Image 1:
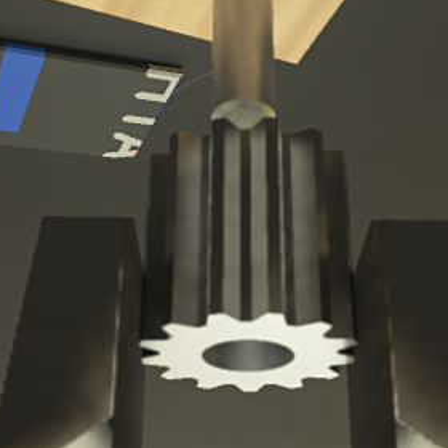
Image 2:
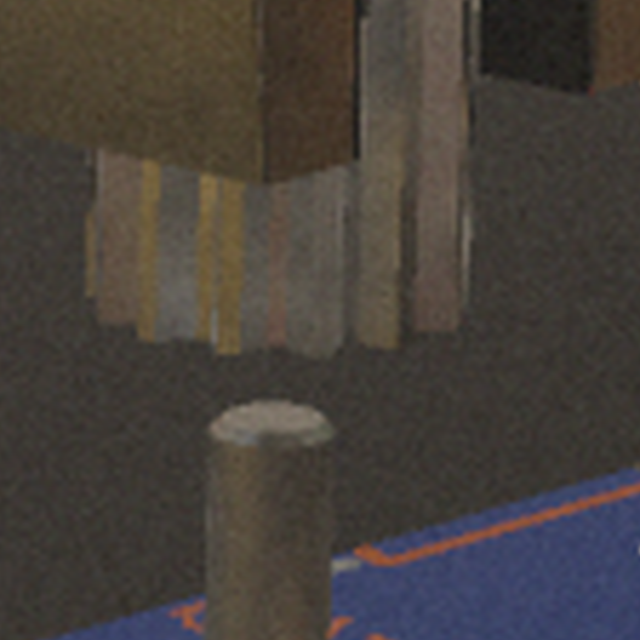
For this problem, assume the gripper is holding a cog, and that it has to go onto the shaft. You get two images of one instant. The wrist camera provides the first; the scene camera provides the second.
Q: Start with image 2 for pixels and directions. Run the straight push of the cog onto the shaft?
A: Yes. It's lined up and straight, so guide it straight on.
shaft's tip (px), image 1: (243, 124)
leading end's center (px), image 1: (247, 174)
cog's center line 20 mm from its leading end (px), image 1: (248, 343)
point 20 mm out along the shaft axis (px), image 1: (243, 281)
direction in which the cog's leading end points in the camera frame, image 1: [0.02, -0.90, 0.44]
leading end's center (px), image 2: (278, 304)
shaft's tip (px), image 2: (273, 417)
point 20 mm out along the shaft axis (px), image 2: (282, 89)
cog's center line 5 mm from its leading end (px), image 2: (280, 222)
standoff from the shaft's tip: 7.1 mm
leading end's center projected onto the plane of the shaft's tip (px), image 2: (275, 420)
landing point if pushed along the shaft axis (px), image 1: (246, 121)
